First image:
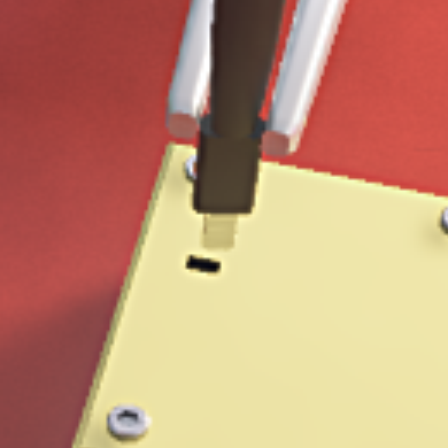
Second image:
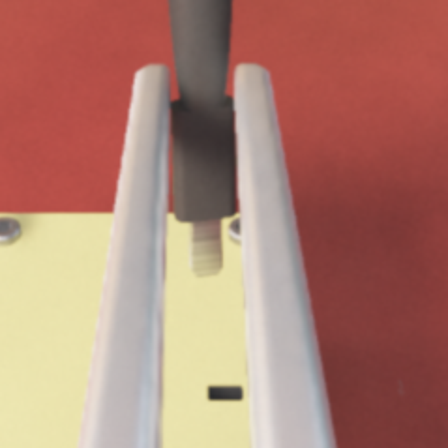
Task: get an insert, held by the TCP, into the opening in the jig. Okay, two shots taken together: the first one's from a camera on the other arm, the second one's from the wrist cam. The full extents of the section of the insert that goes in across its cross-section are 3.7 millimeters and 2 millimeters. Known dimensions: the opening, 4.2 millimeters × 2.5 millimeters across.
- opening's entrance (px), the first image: [203, 264]
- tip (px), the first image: [217, 245]
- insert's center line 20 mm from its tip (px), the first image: [231, 138]
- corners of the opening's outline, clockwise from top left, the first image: [188, 254], [221, 261], [218, 275], [184, 268]
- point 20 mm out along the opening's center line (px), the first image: [219, 146]
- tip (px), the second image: [206, 273]
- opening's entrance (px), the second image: [225, 393]
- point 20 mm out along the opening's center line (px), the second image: [225, 263]
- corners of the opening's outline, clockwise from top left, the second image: [207, 384], [243, 385], [243, 401], [207, 401]
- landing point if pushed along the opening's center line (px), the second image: [206, 344]
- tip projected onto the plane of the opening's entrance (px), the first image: [207, 312]
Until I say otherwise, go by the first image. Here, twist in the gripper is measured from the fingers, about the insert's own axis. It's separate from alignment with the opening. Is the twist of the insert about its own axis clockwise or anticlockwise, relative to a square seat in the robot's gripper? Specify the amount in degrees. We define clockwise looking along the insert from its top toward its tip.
11° anticlockwise
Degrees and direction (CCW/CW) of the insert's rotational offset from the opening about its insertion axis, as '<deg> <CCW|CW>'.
12 CCW
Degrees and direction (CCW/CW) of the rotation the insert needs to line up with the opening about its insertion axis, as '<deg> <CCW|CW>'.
12 CW
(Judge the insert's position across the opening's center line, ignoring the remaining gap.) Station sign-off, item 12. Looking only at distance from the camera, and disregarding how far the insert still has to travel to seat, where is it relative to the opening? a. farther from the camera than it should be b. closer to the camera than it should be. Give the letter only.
b
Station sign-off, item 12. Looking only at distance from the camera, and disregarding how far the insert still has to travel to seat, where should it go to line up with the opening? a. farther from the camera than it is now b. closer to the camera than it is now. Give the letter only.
a
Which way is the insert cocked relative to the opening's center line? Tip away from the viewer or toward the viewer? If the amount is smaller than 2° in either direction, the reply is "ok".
away
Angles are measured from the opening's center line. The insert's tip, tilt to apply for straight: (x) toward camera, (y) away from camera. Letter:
x
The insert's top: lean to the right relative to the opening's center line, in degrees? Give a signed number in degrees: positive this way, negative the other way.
0
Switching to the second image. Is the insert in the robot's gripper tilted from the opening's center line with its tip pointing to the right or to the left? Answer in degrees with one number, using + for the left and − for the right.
-1
